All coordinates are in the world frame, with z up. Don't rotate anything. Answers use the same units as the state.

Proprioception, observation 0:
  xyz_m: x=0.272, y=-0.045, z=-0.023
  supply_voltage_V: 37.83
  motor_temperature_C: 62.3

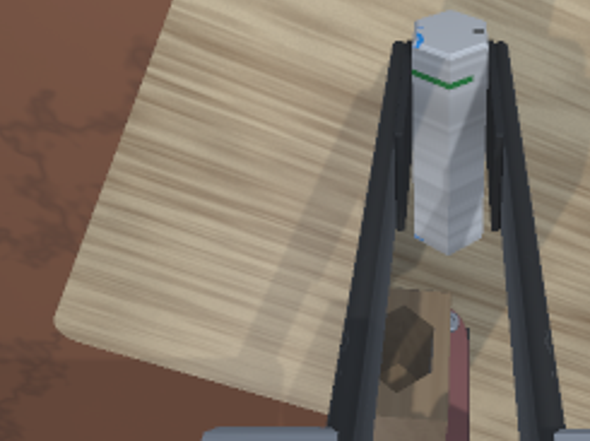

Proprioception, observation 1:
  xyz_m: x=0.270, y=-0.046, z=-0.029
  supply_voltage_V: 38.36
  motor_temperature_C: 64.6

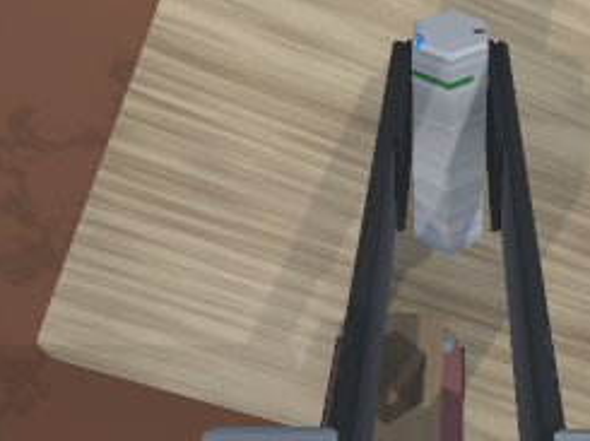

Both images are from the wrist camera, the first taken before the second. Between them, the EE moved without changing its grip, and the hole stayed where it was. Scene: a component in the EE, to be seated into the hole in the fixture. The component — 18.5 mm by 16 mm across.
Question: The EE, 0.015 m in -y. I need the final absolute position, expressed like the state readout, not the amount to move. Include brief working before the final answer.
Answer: Now at x=0.270, y=-0.046, z=-0.029
Move by x=0.000, y=-0.015, z=0.000
x: 0.270 + 0.000 = 0.270
y: -0.046 - 0.015 = -0.061
z: -0.029 + 0.000 = -0.029
Final answer: x=0.270, y=-0.061, z=-0.029
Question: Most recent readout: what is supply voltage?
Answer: 38.36 V
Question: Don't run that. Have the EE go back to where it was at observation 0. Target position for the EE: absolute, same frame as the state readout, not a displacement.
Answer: x=0.272, y=-0.045, z=-0.023
